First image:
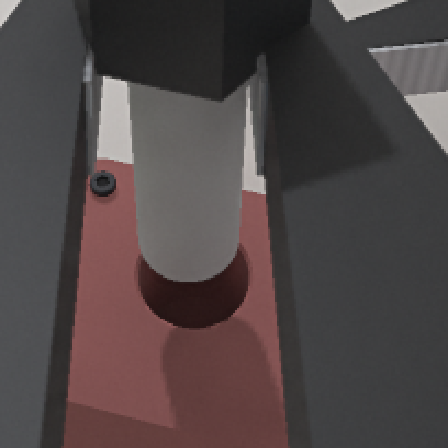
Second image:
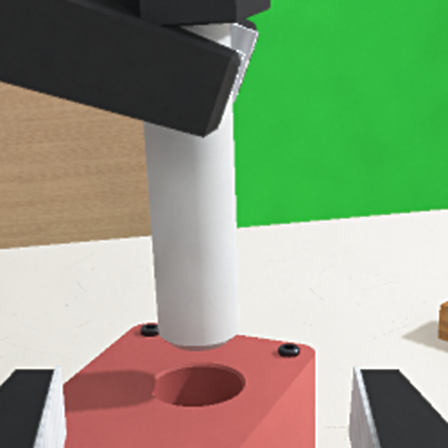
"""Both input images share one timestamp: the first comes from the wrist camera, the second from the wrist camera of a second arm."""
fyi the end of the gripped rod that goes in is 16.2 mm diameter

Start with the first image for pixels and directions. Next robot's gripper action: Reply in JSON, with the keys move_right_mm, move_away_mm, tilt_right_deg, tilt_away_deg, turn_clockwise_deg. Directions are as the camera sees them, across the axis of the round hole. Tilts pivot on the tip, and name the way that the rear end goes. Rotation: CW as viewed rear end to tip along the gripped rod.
{"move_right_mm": 0.8, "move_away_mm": -0.8, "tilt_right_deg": 0, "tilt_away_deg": 0, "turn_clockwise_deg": 0}
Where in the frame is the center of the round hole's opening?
(193, 275)
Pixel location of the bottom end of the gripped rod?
(188, 242)
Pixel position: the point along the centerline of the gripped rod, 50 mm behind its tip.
(187, 60)
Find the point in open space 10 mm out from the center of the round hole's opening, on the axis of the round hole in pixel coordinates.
(193, 246)
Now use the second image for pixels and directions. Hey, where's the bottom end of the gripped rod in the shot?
(199, 338)
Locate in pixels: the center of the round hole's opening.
(197, 383)
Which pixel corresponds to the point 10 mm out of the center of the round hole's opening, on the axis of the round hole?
(194, 339)
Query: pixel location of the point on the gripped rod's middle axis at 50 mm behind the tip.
(186, 83)
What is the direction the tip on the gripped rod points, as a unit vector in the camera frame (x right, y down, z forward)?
[0.04, 0.89, 0.46]
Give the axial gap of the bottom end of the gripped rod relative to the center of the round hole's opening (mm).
9.9 mm
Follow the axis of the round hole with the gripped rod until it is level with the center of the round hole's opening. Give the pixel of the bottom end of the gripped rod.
(201, 382)
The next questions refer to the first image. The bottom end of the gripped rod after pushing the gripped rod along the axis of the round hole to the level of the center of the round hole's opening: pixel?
(188, 270)
